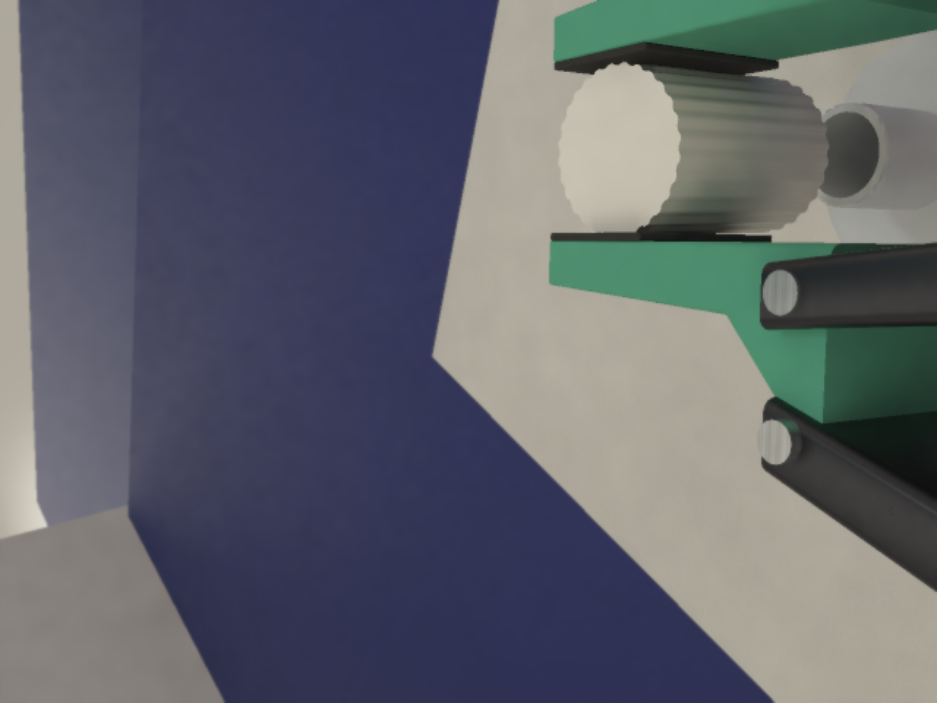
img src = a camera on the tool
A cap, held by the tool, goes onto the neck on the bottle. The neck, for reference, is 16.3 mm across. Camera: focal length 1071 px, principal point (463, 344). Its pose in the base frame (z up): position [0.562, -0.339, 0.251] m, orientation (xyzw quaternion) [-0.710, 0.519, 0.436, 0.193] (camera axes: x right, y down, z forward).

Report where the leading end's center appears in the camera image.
(762, 156)

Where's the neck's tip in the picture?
(843, 155)

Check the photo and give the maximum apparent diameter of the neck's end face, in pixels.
107

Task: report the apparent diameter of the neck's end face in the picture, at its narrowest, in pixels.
84

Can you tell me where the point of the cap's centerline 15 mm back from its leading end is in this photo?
(692, 153)

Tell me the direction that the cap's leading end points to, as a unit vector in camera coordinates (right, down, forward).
[0.80, -0.08, 0.59]

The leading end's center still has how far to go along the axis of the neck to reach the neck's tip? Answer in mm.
21.7 mm

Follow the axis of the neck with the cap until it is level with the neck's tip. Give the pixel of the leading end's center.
(862, 163)

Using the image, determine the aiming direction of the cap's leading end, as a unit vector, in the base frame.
[-0.11, 0.01, -0.99]

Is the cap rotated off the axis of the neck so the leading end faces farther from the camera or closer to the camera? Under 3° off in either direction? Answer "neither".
Farther

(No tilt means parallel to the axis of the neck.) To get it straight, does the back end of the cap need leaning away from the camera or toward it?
Away from the camera

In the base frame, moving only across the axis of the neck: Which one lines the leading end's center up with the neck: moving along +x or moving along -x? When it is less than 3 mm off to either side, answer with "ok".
ok

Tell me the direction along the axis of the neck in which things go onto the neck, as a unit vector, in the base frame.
[-0.12, -0.09, -0.99]

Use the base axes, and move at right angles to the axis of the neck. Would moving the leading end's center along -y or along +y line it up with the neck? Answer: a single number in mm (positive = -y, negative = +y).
-4.0

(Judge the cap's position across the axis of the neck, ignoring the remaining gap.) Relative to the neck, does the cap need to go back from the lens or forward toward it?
Back from the lens, 3.9 mm.

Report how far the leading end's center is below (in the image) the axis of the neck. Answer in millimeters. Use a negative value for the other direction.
1.1

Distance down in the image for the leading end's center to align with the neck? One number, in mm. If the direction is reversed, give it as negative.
-1.1

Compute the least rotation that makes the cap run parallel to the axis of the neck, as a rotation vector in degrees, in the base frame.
[-5, 0, 1]
